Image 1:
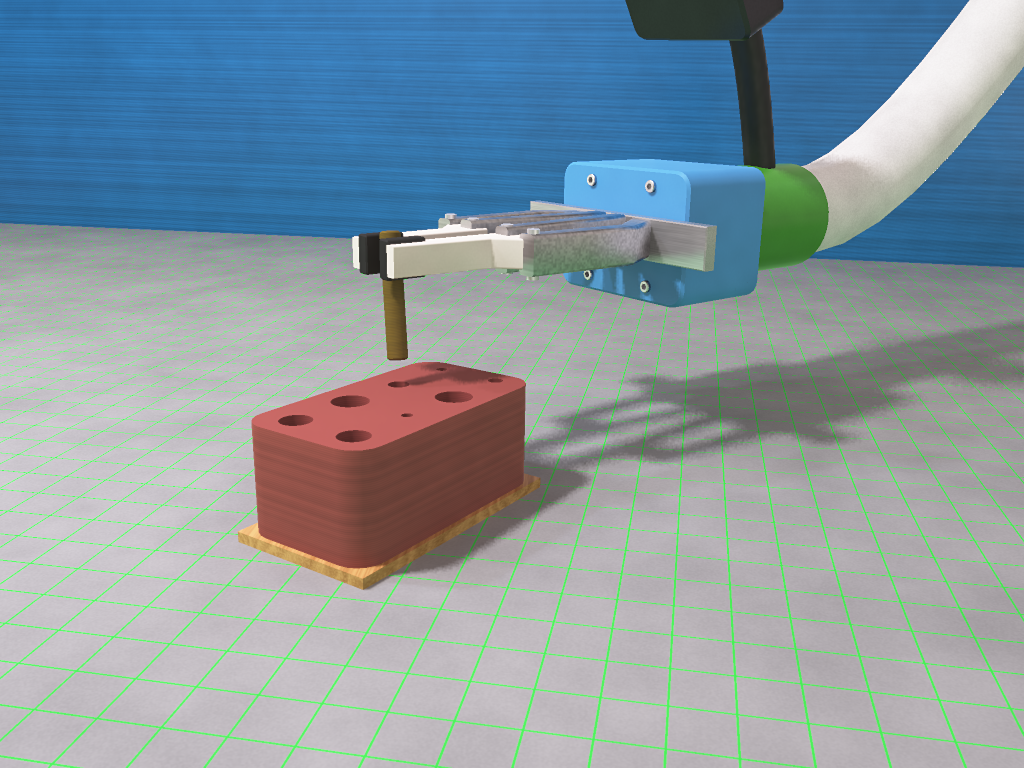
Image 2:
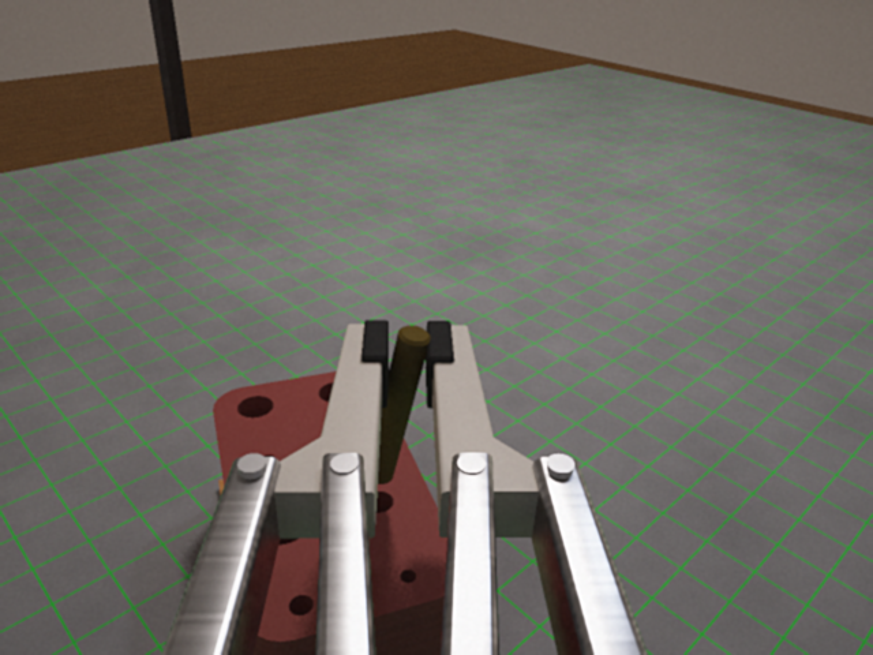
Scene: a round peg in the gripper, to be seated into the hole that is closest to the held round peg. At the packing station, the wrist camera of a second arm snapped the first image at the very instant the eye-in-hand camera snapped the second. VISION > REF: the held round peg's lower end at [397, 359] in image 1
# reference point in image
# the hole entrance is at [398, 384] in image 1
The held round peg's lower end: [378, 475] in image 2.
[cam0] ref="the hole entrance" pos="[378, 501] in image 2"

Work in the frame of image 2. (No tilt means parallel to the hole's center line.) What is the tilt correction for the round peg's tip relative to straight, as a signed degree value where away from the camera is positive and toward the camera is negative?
-4°

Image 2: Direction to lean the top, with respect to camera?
Away from the camera.

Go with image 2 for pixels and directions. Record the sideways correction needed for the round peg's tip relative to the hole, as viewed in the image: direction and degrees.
Right, 10°

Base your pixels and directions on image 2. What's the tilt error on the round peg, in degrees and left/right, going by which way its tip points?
10° left

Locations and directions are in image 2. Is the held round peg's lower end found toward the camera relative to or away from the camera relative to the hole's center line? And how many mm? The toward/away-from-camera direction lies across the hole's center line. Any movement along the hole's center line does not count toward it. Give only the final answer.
0 mm
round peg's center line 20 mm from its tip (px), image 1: [394, 302]
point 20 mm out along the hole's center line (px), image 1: [397, 329]
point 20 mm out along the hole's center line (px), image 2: [378, 441]
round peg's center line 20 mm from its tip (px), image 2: [393, 416]
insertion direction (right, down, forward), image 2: [-0.04, 0.86, 0.51]
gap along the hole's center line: 9 mm
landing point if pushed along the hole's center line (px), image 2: [378, 501]
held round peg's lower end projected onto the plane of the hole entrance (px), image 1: [398, 384]
